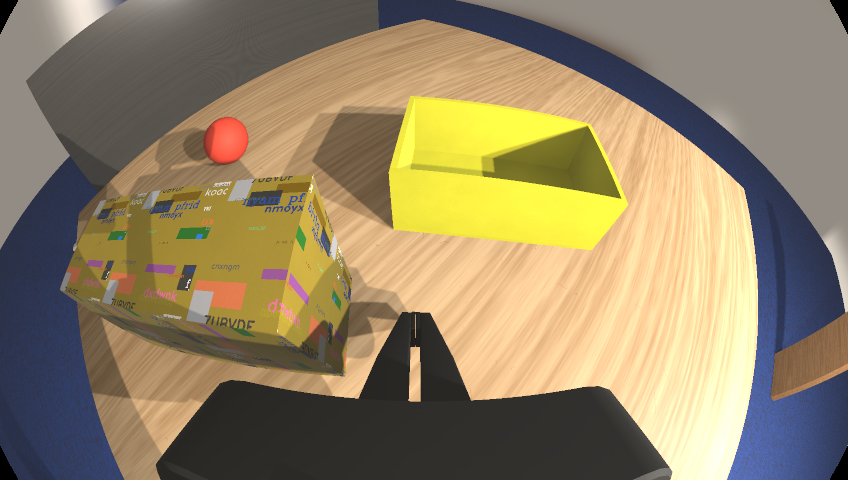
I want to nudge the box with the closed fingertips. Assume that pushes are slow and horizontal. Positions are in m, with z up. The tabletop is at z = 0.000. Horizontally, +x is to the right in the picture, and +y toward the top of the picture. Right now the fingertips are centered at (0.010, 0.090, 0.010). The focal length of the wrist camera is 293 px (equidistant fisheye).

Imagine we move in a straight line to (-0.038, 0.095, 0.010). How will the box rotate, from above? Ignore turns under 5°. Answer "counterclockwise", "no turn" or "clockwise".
no turn

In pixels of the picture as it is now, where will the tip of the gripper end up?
(331, 308)

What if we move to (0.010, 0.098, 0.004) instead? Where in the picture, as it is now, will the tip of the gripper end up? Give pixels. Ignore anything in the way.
(415, 309)

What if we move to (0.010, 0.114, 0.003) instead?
(416, 286)

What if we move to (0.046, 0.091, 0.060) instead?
(506, 277)

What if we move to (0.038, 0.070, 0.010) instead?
(468, 355)
